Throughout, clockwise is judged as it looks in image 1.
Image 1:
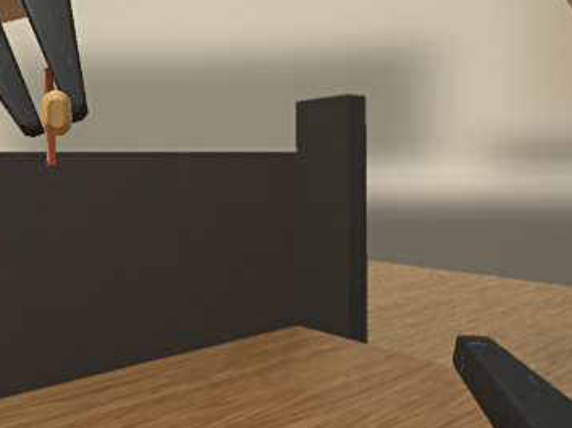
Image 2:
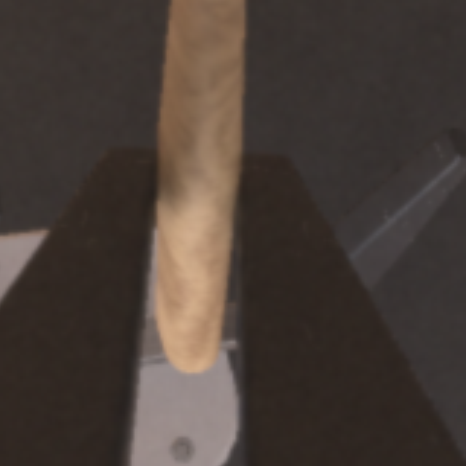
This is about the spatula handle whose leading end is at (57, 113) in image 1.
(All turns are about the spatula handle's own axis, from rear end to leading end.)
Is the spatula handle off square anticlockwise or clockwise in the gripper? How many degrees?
19° clockwise
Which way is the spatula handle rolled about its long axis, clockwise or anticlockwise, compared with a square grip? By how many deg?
19° clockwise
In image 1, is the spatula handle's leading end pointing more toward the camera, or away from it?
Toward
